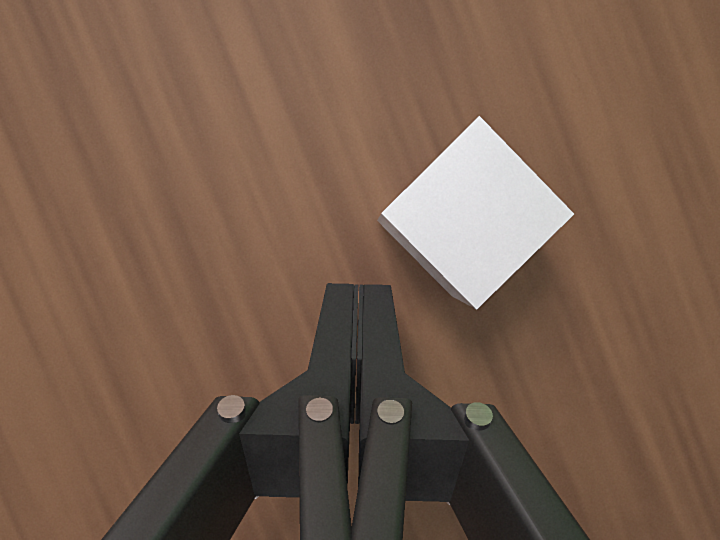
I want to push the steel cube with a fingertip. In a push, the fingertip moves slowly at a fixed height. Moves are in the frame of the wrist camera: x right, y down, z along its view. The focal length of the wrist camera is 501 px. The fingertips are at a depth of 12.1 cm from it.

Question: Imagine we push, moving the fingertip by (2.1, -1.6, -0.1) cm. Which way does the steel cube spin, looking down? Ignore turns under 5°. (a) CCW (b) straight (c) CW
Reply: a
